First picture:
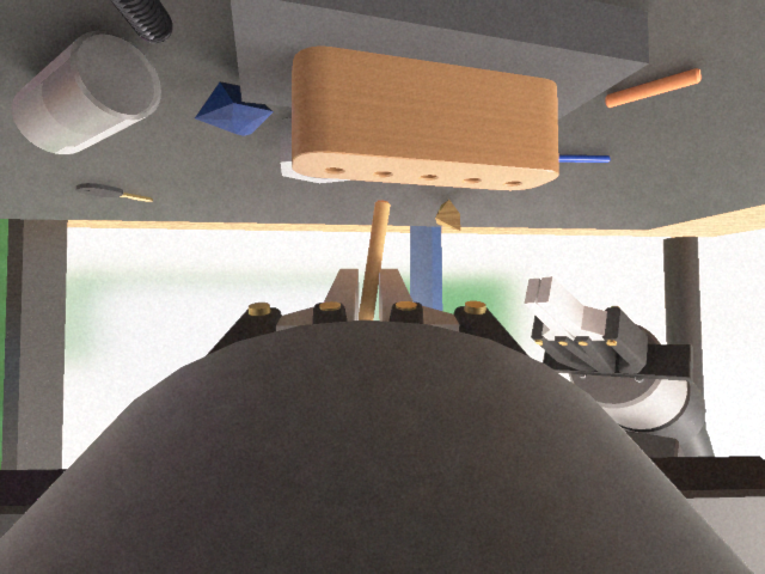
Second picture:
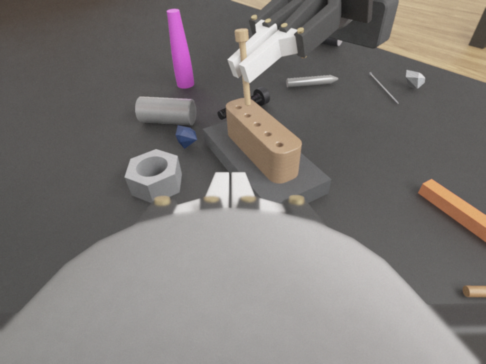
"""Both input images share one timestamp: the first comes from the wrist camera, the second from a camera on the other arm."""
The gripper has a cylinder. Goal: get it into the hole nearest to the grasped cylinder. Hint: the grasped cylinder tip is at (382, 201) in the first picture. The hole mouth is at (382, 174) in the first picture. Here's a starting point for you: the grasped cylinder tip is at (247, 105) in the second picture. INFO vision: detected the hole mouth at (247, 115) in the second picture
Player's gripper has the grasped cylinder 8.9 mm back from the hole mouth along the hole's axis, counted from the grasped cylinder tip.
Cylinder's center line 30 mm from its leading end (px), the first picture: (368, 297)
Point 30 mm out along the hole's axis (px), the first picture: (383, 269)
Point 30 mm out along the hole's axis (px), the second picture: (246, 80)
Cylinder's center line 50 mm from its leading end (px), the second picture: (241, 36)
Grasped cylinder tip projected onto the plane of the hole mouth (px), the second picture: (248, 114)
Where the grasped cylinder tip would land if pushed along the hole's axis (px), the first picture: (382, 173)
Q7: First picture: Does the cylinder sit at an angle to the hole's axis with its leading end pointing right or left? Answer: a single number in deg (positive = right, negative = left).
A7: 8
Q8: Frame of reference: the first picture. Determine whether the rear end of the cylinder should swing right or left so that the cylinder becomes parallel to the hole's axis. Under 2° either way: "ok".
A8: Right
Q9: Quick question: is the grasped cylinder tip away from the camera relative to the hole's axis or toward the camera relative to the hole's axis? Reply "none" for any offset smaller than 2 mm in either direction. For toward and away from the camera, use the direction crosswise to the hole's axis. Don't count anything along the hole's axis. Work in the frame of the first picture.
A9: none
